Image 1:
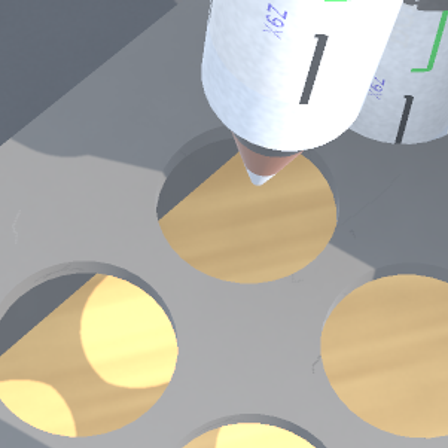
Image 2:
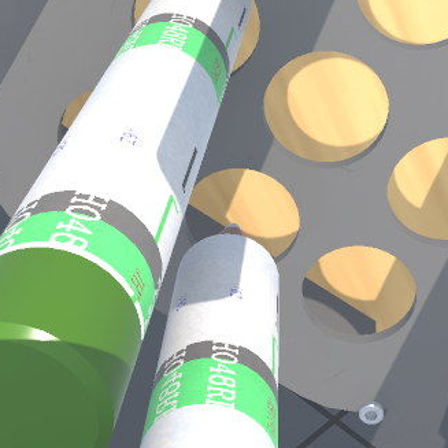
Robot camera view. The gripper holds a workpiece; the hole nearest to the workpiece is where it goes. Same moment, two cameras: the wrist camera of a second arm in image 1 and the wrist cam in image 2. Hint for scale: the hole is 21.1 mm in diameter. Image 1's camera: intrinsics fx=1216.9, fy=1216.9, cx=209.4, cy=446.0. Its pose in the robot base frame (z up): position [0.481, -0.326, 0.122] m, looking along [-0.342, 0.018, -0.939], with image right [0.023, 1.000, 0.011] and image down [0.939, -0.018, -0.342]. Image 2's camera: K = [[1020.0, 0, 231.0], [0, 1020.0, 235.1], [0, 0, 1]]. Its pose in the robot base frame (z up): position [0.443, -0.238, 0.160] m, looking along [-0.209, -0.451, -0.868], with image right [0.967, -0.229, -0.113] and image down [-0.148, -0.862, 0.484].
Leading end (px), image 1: (257, 179)
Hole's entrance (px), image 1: (247, 201)
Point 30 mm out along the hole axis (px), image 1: (260, 26)
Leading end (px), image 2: (233, 227)
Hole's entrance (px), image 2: (240, 221)
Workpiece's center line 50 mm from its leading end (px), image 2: (217, 380)
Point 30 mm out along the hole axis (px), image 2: (220, 314)
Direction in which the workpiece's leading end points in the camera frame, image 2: [0.05, -0.41, 0.91]
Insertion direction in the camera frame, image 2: [0.11, -0.48, 0.87]
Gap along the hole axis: 3.7 mm
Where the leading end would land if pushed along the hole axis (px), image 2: (236, 217)
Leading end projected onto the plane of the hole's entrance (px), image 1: (256, 196)
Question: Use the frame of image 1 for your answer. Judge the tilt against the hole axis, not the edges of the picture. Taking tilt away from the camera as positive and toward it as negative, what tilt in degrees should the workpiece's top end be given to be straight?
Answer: +4°
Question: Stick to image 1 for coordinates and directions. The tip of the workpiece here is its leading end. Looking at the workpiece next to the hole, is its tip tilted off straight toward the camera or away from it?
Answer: Its tip is tilted off away from the camera.
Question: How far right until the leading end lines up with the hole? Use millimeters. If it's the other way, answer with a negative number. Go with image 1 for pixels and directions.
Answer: -1.0
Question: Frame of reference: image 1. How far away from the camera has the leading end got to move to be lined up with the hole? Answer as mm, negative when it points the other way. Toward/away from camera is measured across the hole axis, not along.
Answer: -0.7
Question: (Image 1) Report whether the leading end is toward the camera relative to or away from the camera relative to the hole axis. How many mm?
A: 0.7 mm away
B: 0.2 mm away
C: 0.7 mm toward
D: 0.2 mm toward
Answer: A
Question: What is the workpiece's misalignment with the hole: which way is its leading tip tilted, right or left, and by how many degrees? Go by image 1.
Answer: Left, 5 degrees
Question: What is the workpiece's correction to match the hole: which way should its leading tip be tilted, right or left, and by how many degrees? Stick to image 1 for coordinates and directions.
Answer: Right, 5 degrees
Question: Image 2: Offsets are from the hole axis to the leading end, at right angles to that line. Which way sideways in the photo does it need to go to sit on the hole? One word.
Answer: right
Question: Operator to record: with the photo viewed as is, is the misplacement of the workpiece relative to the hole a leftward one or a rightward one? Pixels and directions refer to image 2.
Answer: Leftward
